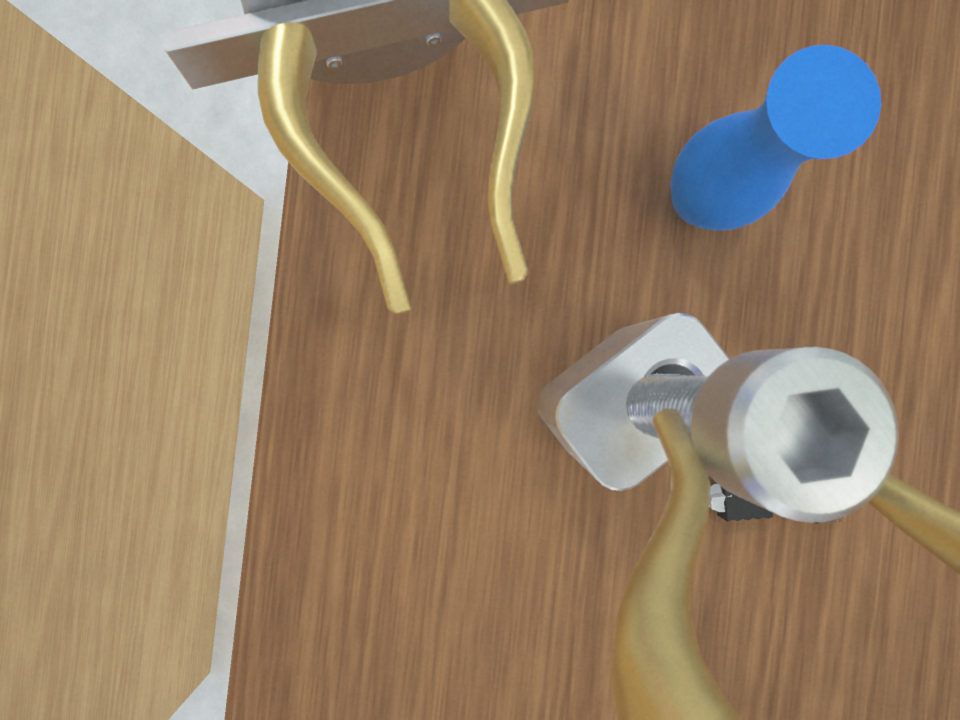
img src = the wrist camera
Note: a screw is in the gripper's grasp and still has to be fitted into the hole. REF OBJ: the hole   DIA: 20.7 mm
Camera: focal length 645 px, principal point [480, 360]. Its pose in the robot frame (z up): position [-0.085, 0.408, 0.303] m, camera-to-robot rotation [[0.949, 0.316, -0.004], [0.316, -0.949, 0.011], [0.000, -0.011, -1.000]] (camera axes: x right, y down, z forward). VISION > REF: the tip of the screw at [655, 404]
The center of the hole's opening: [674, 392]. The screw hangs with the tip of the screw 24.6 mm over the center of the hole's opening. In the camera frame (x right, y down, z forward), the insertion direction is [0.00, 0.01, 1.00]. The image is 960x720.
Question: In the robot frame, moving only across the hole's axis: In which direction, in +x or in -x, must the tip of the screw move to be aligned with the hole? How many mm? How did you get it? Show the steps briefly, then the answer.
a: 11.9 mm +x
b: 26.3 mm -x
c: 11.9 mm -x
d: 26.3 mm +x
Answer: Move down in the image ≈ -5.0 mm, along [0.15, -0.99, 0.00]
Move away from the camera ≈ 12.8 mm, along [0.99, 0.15, 0.00]
x: -5.0 × 0.15 + 12.8 × 0.99 = 11.9 mm
So: a
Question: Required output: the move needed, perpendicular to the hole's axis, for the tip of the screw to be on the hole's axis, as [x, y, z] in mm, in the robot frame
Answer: [11.9, 6.9, 0.0]
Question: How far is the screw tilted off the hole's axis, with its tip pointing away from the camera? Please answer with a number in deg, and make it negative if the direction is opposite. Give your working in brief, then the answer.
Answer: Tip at [655, 404]
50 mm back along its center line: [719, 416]
If it were straight, that would be at [711, 416]
The difference has a component of 7.7 px away from the camera
At about 4.17 px/mm, that's 7.7 / 4.17 = 1.8 mm
Its back end leans asin(1.8 / 50) = 2° that way, so its tip points toward the camera
So: -2
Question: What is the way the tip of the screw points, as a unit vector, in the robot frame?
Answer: [-0.04, -0.01, -1.00]
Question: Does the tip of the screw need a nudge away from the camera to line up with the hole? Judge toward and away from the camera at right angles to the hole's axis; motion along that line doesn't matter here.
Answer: yes
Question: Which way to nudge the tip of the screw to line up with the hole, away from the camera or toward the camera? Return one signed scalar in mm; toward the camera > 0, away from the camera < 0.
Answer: -12.8
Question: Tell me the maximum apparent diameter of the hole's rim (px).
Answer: 58 px
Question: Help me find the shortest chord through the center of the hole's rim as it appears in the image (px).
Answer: 57 px
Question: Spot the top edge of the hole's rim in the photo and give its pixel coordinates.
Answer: [678, 364]
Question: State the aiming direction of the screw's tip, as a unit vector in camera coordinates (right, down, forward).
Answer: [-0.04, 0.01, 1.00]
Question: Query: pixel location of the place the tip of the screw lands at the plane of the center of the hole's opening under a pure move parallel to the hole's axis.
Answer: [636, 400]
